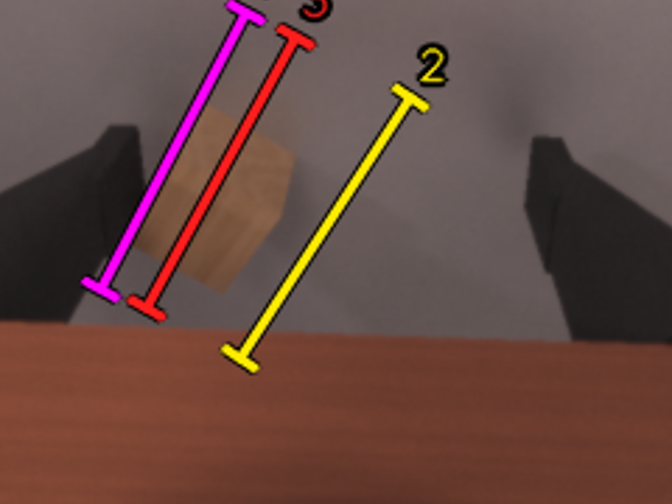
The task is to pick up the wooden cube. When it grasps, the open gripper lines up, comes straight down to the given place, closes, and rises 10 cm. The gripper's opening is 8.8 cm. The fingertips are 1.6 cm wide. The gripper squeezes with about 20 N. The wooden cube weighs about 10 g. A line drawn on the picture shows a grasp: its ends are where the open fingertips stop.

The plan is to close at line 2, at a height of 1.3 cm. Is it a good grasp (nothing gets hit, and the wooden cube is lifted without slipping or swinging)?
No
